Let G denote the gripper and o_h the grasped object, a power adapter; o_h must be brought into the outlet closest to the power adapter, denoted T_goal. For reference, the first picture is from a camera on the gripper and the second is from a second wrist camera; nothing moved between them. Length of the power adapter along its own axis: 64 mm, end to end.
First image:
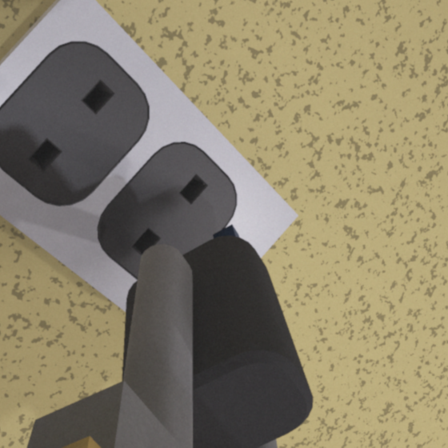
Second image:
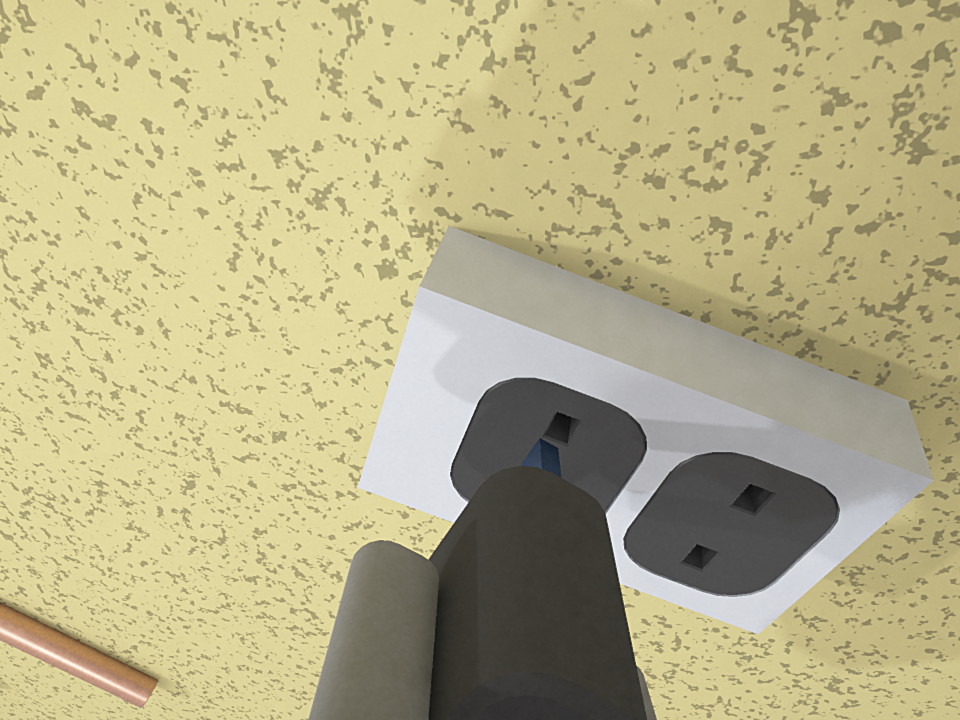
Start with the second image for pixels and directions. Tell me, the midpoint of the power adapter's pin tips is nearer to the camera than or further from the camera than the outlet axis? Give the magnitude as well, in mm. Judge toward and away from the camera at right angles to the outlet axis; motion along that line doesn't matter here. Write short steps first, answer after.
The second image: tip at (508, 497), outlet at (543, 463)
The first image: tip at (192, 251), outlet at (169, 215)
Let g be the gap along the axis, d the offset away from the second image's camera, and s the offset to the right in the second image
s ≈ -5.3 mm
In the second image it looks 7.7 mm out along the axis: 0.74 g + 0.68 d + 0.02 s = 7.7
In the first image it looks 4.1 mm across the axis (down is positive): -0.99 d + 0.13 s = 4.1
Solving: g = 15.0 mm, d = -4.8 mm
So: nearer, 4.8 mm

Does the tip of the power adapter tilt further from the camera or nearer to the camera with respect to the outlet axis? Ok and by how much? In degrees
further, 19°

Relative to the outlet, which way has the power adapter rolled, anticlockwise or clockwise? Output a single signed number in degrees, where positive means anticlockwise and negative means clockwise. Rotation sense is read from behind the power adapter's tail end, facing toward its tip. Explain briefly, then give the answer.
Across its tip, its midline runs from (499, 492) to (517, 502)
Matched to the outlet, that would run from (498, 494) to (518, 500)
So it's rolled about 12° clockwise
So: -12

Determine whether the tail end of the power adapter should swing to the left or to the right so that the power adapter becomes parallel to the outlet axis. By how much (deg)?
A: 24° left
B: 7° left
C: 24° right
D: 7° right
B

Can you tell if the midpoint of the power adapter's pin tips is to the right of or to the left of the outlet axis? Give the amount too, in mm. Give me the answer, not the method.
left, 5.3 mm

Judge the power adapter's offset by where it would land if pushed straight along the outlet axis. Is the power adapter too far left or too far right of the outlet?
left
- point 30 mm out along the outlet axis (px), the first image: (206, 245)
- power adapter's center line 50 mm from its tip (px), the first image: (209, 372)
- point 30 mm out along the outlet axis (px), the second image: (518, 585)
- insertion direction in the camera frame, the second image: [0.21, -0.62, 0.75]
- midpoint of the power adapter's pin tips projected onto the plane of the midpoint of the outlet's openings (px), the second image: (521, 441)
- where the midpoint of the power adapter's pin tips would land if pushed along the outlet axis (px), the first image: (175, 236)

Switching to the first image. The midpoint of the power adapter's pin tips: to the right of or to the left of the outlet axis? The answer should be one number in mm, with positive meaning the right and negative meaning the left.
+1.8

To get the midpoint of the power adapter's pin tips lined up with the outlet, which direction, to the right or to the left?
left

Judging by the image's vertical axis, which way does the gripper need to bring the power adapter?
Up

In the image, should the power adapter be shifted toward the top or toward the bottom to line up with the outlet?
Toward the top
